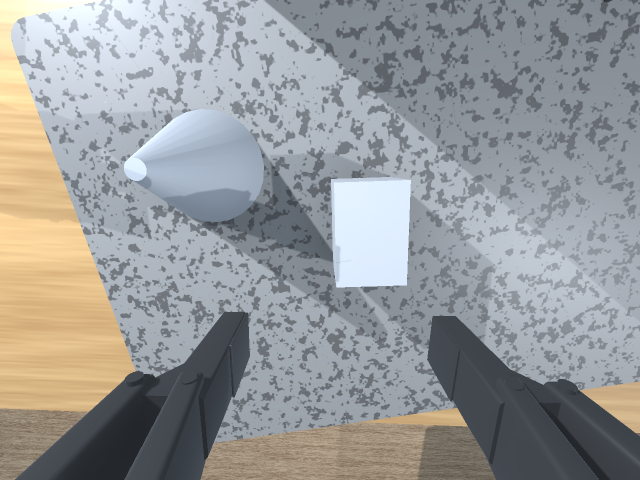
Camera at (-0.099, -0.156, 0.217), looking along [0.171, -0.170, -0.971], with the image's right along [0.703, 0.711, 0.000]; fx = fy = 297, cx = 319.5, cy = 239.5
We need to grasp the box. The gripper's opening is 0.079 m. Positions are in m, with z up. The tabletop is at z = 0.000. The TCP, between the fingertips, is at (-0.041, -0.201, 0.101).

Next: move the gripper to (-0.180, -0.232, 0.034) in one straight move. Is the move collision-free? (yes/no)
no

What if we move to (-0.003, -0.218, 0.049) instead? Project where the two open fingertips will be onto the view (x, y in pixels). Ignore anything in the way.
(295, 343) and (418, 346)

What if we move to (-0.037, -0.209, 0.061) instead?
(262, 309) and (399, 311)

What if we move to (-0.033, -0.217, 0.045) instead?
(262, 310) and (387, 312)

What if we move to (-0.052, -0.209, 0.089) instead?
(227, 316) and (393, 319)

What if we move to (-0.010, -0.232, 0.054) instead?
(270, 355) and (397, 358)

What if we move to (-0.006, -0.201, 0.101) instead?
(306, 383) and (478, 386)

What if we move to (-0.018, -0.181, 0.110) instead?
(319, 352) and (511, 356)
